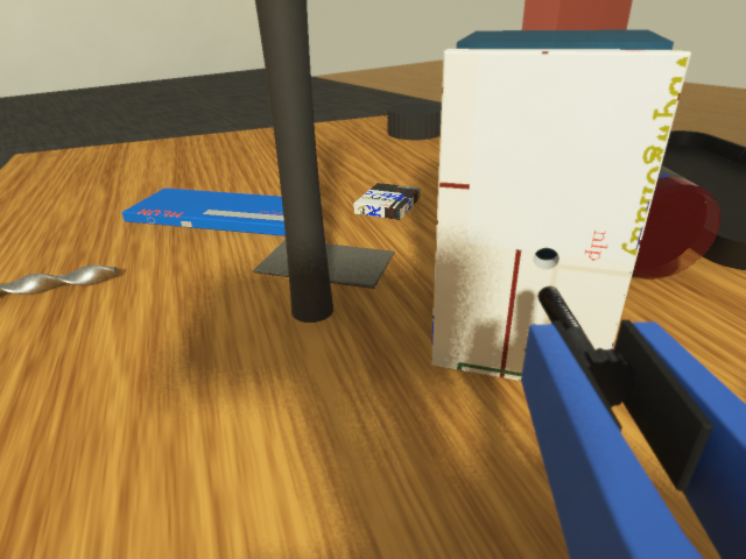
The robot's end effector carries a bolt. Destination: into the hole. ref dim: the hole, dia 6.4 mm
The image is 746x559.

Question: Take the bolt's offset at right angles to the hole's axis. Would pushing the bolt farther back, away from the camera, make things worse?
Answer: Yes

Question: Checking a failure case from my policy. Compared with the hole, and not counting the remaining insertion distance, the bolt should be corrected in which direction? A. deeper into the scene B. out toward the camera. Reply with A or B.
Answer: B

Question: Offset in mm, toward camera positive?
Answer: -2 mm

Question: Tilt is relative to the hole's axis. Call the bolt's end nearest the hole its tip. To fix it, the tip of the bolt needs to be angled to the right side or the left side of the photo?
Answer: It needs to be angled to the right side.

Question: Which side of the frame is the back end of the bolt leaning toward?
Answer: Right

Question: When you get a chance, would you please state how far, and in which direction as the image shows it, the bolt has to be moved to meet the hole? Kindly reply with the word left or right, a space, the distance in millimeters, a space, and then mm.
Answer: left 1 mm

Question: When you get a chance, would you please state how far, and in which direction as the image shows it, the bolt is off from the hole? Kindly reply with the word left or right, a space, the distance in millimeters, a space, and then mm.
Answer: right 1 mm

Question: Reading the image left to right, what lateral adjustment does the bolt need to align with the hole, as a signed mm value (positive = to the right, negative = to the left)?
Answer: -1 mm
